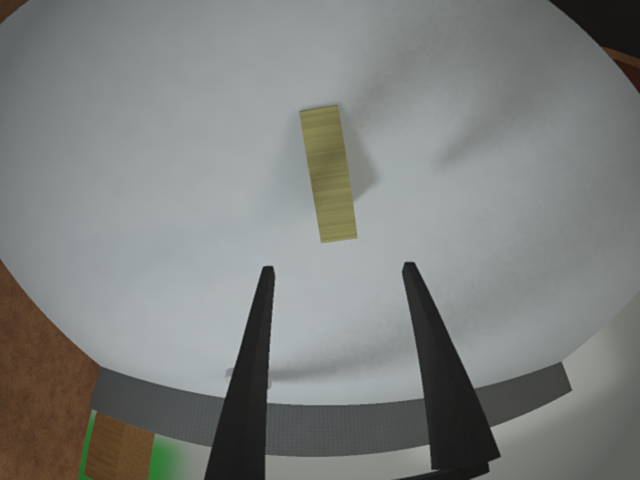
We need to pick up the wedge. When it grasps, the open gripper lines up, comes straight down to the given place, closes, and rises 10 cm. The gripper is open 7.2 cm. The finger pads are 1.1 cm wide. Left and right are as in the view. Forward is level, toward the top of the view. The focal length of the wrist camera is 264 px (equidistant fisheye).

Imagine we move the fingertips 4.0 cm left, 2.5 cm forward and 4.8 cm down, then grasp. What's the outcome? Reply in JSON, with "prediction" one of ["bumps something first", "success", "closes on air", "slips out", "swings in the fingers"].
{"prediction": "bumps something first"}

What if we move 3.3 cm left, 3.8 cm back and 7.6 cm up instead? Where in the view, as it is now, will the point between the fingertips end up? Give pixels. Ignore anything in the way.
(280, 425)

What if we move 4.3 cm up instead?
(346, 341)
